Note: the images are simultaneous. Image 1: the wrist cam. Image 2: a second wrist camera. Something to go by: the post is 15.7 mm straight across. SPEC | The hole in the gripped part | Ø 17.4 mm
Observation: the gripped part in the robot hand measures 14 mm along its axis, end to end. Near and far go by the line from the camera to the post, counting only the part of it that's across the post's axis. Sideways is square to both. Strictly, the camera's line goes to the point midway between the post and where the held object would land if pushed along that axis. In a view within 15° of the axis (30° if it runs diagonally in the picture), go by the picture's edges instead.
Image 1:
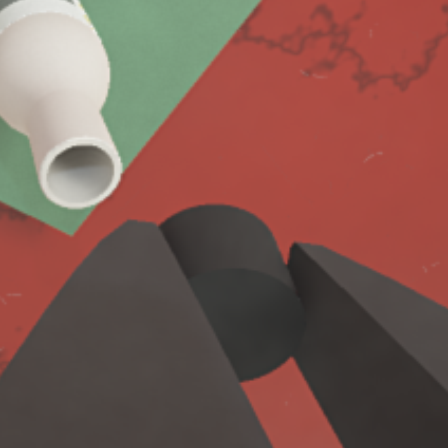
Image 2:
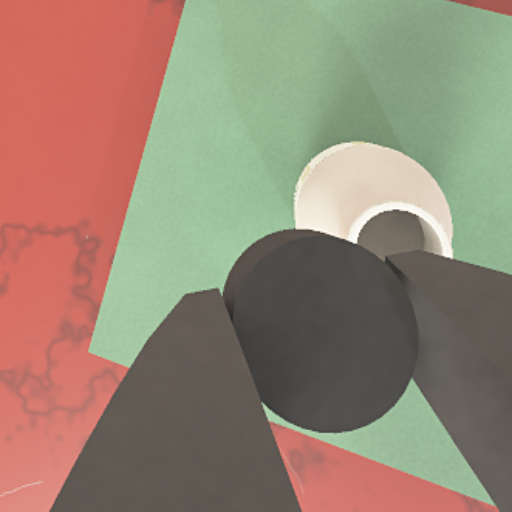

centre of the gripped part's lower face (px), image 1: (209, 257)
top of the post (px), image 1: (80, 174)
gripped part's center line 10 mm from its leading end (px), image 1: (223, 307)
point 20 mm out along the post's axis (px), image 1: (105, 248)
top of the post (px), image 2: (399, 252)
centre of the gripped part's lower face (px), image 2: (301, 312)
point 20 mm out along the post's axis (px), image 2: (419, 275)
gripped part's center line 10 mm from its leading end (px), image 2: (318, 326)
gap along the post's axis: 23.8 mm
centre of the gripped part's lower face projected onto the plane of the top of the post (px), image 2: (298, 279)
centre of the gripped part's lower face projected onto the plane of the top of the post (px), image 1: (163, 169)

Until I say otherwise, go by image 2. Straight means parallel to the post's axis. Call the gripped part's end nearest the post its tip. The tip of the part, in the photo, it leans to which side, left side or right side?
left

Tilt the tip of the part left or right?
Right

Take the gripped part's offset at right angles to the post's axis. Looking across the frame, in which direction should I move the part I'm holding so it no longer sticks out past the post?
To the right.

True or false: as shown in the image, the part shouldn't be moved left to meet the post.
True

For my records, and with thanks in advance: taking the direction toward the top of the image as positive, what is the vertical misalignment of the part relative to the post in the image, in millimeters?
-4.5 mm

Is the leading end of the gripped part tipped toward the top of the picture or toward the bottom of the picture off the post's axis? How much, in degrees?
down, 3.5°

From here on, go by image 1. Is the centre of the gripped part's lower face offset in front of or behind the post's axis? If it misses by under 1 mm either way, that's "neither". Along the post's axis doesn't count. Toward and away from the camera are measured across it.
behind
